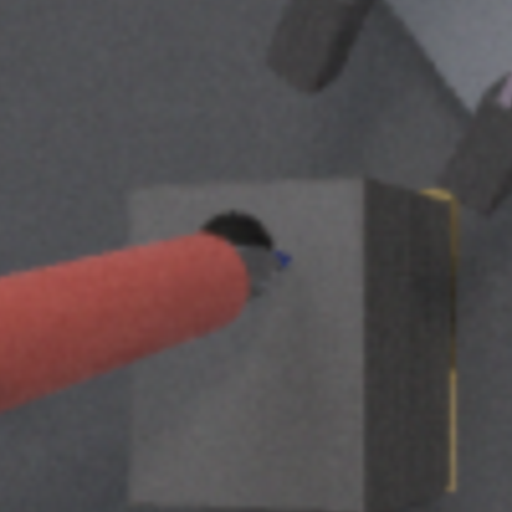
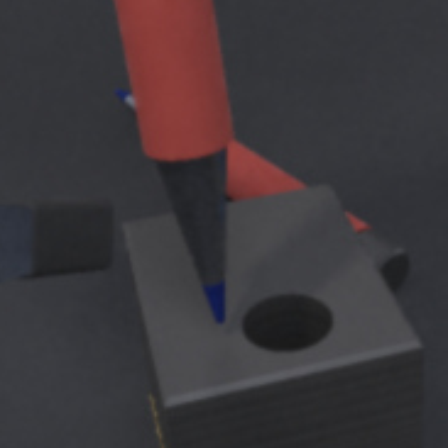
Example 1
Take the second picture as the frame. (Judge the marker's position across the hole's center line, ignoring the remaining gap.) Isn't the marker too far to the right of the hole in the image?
No

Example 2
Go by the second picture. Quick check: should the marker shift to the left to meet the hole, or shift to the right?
It should shift to the right.

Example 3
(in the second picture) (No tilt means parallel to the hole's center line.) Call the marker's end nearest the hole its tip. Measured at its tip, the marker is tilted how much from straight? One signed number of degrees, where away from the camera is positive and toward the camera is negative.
-8.8°

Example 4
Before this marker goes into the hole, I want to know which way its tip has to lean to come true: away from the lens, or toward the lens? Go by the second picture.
Away from the lens

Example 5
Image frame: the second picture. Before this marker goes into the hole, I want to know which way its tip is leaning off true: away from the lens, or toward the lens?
Toward the lens

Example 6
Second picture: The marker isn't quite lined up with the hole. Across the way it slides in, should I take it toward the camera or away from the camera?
away

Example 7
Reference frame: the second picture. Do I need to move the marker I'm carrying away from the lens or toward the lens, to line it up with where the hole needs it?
I need to move it away from the lens.

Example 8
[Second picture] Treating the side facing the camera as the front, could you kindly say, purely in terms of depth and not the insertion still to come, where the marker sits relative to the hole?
In front of it

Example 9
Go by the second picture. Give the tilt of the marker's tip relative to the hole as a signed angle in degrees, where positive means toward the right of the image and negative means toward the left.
+3.1°

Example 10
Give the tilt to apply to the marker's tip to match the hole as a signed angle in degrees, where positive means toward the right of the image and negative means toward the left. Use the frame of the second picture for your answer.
-3.1°

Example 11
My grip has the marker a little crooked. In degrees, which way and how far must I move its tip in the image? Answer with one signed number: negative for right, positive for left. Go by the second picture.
3.1°
